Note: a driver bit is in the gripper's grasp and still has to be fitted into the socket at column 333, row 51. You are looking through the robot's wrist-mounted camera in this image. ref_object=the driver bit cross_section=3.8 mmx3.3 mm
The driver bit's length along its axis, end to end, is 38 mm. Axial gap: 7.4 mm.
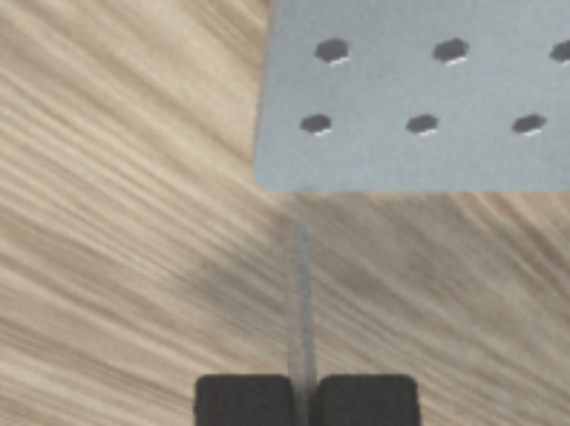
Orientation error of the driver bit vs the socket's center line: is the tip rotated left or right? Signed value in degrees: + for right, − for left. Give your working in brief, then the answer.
Tip at (293, 224)
20 mm back along its center line: (301, 361)
If it were straight, that would be at (303, 358)
The difference has a component of 1.8 px left
At about 7.74 px/mm, that's 1.8 / 7.74 = 0.2 mm
Its tail end leans asin(0.2 / 20) = 1° that way, so its tip points right
Final answer: +1

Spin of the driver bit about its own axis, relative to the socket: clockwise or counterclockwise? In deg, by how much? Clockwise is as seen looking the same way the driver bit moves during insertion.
Can't tell exactly from this view: probably between 26° clockwise and 7° counterclockwise. A closer look or another angle would help.

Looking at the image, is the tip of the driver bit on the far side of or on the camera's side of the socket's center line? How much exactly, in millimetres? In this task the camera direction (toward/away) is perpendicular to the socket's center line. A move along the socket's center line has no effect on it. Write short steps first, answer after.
Tip at (293, 224), socket at (333, 51)
Gap along the axis ≈ 7.4 mm
Pushed straight in, it lands at (290, 180)
Its miss has a component of 122.2 px away from the camera
Scale that way ≈ 4.49 px/mm
Offset = 122.2 / 4.49 = 27.2 mm
Final answer: Far side, 27.2 mm

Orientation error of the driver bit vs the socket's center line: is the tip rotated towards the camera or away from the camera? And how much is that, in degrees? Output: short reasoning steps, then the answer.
Tip at (293, 224)
20 mm back along its center line: (301, 361)
If it were straight, that would be at (303, 358)
The difference has a component of 3.6 px away from the camera
At about 2.87 px/mm, that's 3.6 / 2.87 = 1.3 mm
Its tail end leans asin(1.3 / 20) = 4° that way, so its tip points towards the camera
Final answer: Towards, 4°

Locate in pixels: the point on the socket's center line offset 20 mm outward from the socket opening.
(348, 196)

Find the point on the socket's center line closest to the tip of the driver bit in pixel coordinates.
(338, 102)
